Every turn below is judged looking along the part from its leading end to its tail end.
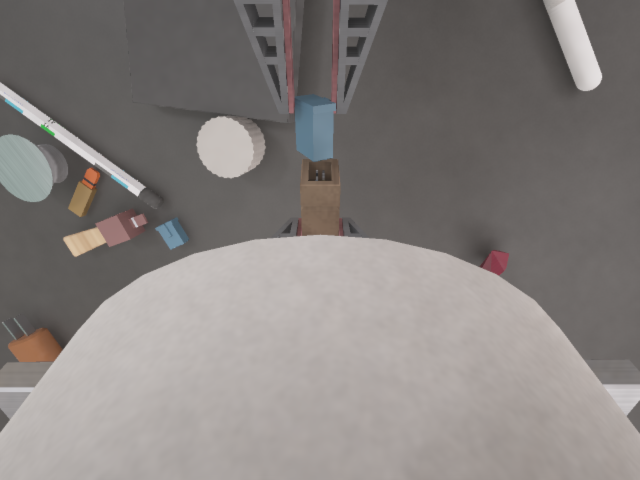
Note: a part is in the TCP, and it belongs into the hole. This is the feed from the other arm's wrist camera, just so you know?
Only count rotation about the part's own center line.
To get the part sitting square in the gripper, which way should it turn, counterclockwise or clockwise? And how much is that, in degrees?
Counterclockwise, 29.5 deg

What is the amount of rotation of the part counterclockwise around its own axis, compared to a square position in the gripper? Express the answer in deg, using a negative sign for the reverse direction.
-29.5
